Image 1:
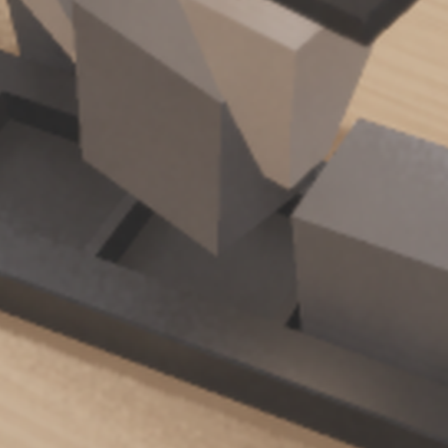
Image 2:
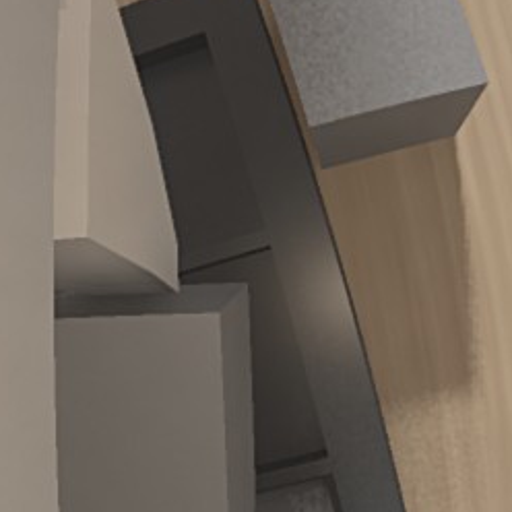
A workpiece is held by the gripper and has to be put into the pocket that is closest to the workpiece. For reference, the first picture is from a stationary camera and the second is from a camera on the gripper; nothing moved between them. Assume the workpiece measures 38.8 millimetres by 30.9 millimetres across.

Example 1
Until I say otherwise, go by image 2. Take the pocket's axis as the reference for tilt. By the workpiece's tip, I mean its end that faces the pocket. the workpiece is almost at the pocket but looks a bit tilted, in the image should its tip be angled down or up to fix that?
its tip should be angled down.
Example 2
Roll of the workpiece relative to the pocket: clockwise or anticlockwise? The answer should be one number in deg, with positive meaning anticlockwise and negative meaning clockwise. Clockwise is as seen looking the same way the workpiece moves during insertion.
-14
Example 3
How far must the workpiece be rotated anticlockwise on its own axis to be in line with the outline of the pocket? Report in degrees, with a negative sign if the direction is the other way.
+14
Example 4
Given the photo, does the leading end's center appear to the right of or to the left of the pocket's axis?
Left
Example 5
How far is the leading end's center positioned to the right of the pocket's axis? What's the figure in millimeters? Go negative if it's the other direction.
-4.4
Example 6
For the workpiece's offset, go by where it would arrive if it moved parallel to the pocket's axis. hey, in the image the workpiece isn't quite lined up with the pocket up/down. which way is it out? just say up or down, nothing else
down
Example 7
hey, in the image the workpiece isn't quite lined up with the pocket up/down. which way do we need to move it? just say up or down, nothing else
up
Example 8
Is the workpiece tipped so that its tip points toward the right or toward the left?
Its tip points toward the left.
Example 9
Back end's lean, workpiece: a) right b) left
a
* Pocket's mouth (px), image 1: x=220, y=232
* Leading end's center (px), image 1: x=199, y=168
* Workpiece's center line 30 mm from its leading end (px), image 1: x=201, y=62
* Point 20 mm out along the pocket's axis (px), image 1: x=211, y=169
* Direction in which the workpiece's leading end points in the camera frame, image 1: [-0.12, 0.56, 0.82]
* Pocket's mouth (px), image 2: x=214, y=375
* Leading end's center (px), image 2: x=163, y=398
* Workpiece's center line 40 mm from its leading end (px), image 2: x=102, y=473
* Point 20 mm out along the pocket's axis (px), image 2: x=193, y=387
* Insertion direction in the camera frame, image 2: [0.22, -0.10, 0.97]
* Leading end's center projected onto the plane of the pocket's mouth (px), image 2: x=193, y=381
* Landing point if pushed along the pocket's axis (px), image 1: x=211, y=246
